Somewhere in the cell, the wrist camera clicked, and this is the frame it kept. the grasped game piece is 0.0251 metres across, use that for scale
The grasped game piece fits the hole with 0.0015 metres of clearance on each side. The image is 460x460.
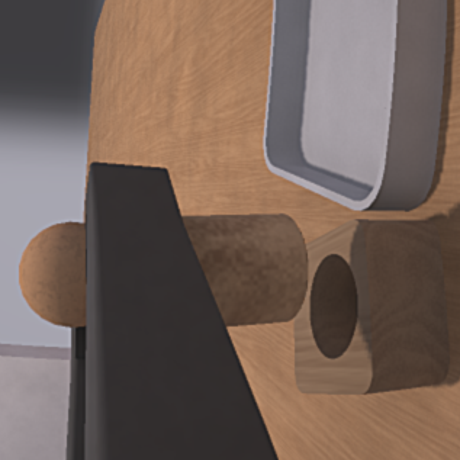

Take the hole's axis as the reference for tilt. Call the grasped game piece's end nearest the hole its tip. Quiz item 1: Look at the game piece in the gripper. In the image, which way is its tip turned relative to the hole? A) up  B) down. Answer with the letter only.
A
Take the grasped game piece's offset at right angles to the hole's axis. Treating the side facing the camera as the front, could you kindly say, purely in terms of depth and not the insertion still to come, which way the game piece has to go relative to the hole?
Toward the back
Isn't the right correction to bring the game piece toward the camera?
No
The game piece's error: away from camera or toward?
Toward the camera.
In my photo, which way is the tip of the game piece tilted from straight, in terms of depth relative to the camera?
Away from the camera
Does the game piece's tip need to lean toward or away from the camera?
It needs to lean toward the camera.
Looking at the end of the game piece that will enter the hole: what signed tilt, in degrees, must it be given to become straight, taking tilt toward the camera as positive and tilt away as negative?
2.8°
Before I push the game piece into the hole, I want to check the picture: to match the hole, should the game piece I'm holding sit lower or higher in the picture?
lower
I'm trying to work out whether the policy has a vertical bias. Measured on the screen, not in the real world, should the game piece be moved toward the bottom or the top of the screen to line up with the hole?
Bottom
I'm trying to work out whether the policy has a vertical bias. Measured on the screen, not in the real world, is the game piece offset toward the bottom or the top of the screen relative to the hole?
Top
